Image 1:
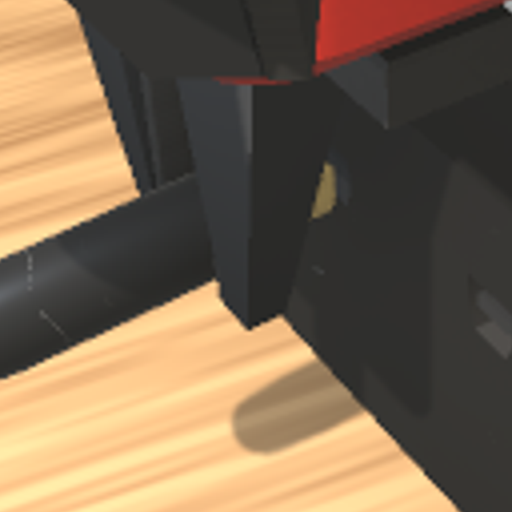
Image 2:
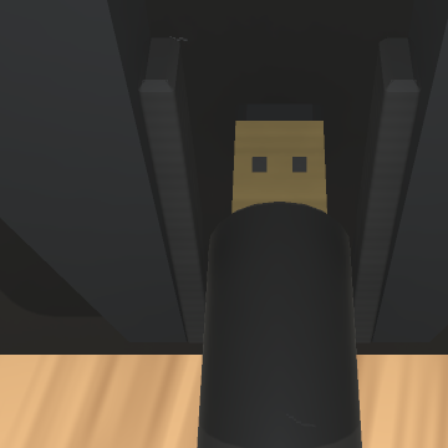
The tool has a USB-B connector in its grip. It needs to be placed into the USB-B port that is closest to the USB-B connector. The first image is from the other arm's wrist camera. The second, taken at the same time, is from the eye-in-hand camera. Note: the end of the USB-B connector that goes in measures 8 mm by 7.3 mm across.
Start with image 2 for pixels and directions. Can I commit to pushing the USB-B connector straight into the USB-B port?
Yes. It's lined up and straight, so guide it straight in.
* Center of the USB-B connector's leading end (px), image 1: (319, 174)
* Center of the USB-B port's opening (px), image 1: (332, 169)
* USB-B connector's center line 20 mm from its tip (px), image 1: (176, 239)
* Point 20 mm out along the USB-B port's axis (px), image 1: (190, 233)
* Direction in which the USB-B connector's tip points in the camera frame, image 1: [0.79, -0.38, 0.48]
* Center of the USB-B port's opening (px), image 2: (279, 135)
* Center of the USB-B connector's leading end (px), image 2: (279, 149)
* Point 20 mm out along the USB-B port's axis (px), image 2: (279, 305)
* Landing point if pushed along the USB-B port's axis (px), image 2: (279, 135)
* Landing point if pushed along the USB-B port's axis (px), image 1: (332, 168)
